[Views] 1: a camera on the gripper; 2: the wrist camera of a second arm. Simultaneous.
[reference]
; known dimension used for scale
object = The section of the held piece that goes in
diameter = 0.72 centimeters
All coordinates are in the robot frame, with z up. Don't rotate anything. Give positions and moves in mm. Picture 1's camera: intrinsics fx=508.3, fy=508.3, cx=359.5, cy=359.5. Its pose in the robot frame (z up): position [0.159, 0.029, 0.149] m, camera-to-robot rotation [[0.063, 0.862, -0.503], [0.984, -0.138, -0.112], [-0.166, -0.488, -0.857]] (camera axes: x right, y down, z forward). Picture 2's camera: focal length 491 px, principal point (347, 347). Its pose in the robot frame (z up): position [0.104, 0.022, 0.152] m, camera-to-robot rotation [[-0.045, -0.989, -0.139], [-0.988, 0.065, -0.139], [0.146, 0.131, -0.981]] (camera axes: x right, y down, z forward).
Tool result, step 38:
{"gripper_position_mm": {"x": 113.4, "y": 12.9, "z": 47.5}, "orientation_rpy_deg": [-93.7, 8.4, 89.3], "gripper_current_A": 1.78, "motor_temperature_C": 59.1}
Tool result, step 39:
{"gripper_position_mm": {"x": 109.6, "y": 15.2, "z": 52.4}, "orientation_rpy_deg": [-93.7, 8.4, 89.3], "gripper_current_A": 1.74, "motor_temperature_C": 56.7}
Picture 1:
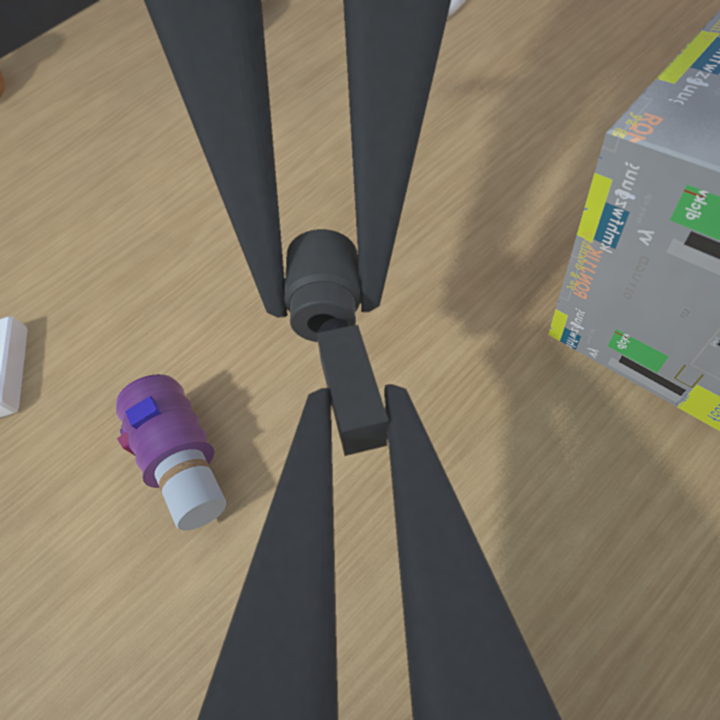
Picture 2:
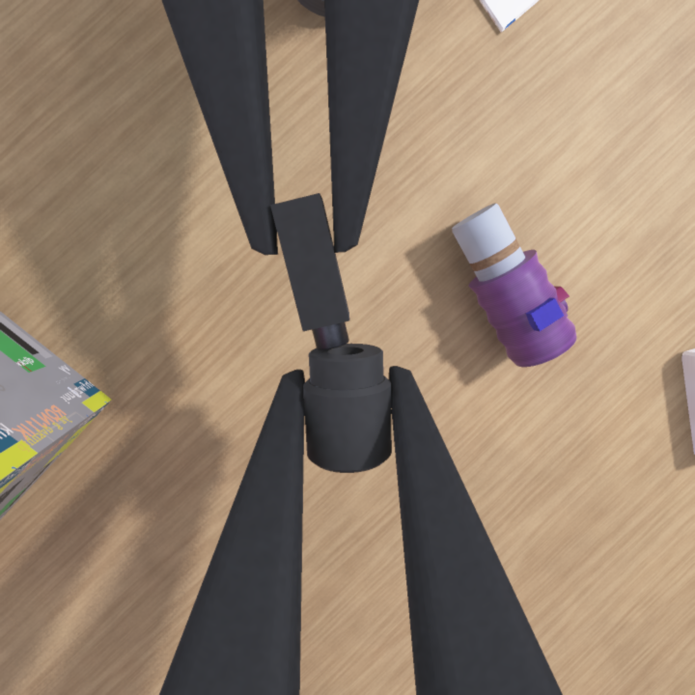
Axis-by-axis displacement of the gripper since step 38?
{"x": -3.8, "y": 2.3, "z": 4.9}
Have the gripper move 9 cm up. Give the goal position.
{"x": 109.6, "y": 15.2, "z": 142.4}
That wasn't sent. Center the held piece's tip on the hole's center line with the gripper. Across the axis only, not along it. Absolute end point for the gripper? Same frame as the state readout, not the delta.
{"x": 109.6, "y": 12.6, "z": 52.8}
